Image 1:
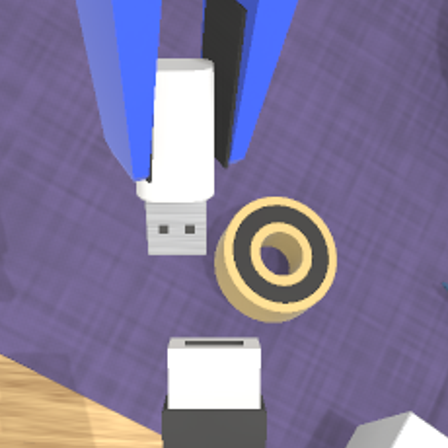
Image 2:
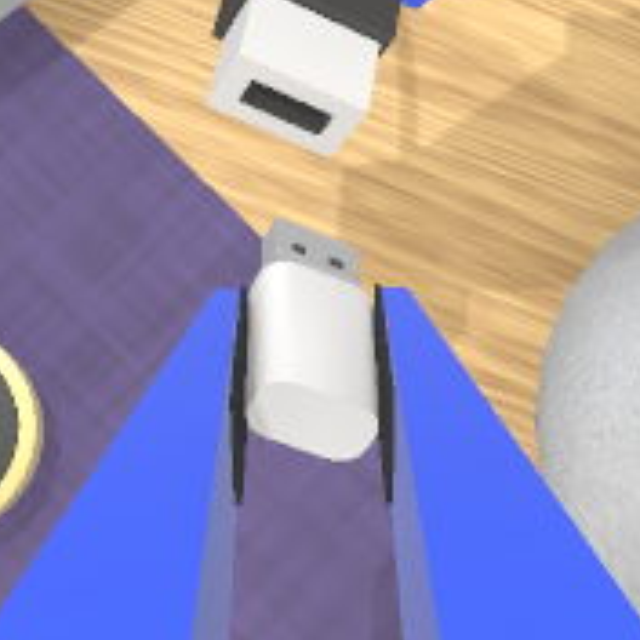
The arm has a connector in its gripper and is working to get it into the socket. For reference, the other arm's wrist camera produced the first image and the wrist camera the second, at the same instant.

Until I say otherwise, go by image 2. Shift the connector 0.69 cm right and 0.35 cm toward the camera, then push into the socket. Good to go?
No. That move goes the wrong way. Swing the connector's tail end 6° left and 21° away from the camera, pivoting on its tip. Move the connector 0.69 cm left and 0.35 cm toward the camera. Then guide it straight in.

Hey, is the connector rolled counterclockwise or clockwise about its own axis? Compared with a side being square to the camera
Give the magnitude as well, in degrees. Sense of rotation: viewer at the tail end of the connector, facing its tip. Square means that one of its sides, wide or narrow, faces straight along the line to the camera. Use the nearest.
clockwise, 26°

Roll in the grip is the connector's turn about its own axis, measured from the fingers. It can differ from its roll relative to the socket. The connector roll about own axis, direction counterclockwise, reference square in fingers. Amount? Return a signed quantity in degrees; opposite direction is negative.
-26

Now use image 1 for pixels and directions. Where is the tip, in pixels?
(177, 250)

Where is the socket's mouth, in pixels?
(214, 343)

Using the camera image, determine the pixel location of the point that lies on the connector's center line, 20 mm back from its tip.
(174, 152)

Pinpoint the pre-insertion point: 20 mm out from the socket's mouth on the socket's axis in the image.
(214, 247)

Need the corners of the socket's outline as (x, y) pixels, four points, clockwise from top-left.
(185, 340), (243, 340), (243, 345), (184, 345)

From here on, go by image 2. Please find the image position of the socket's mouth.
(286, 108)

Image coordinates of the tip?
(310, 244)

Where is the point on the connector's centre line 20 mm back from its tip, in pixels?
(311, 338)

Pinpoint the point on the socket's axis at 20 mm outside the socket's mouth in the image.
(260, 222)

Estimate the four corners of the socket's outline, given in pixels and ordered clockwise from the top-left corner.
(251, 79), (335, 116), (319, 136), (237, 100)

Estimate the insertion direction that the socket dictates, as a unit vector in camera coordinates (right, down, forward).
[0.15, -0.83, 0.53]

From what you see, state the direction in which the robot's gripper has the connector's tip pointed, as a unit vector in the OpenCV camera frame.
[-0.02, -0.62, 0.79]

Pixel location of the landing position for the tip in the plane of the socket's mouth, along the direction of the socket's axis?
(331, 134)

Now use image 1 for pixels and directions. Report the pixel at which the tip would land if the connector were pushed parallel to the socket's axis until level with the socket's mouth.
(179, 342)

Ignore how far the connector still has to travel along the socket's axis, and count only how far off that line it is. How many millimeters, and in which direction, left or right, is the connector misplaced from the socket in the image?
7.6 mm, left

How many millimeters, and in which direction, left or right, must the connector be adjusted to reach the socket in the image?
7.6 mm, right
